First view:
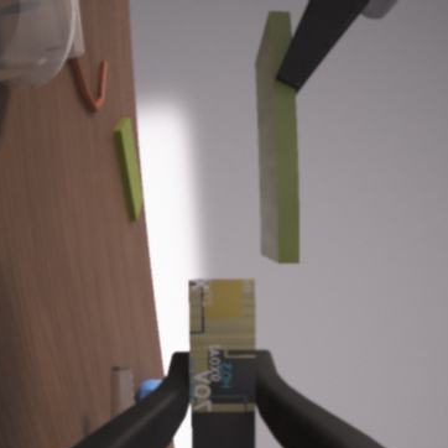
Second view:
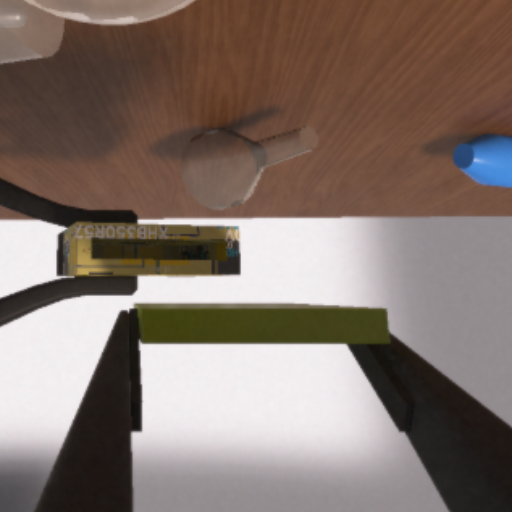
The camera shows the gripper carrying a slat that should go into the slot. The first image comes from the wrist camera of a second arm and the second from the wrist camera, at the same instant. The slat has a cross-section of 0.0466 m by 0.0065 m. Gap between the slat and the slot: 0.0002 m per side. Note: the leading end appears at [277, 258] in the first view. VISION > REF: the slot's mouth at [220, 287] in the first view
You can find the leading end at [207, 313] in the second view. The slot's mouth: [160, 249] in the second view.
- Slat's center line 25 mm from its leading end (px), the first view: [276, 188]
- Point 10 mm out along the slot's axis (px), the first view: [219, 256]
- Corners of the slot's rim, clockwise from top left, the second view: [91, 237], [226, 240], [226, 260], [91, 258]
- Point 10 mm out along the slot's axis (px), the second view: [168, 247]
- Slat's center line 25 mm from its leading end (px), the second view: [219, 315]
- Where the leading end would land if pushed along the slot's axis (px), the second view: [196, 311]
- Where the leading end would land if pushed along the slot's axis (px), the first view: [277, 290]
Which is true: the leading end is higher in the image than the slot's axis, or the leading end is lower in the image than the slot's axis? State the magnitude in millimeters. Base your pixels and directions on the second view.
20 mm lower
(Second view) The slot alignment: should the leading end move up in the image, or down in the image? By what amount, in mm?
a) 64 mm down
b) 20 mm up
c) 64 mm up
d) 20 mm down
b
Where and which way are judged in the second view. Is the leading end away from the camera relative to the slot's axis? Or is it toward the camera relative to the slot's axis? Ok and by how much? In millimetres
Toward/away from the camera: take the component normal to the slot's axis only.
12 mm away
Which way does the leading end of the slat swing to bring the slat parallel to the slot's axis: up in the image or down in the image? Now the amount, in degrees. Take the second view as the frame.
1° up
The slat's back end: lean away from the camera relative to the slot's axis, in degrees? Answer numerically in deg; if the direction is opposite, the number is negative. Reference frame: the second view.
-12
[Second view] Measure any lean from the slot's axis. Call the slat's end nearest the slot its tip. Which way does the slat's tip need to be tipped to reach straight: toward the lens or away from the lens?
Toward the lens, by 12°.
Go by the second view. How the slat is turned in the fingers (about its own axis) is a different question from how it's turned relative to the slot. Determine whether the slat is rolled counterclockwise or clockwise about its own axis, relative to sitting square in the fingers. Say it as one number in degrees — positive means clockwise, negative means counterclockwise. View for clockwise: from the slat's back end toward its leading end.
0
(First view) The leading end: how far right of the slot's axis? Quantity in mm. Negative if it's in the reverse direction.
19
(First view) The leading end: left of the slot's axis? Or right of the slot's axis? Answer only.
Right
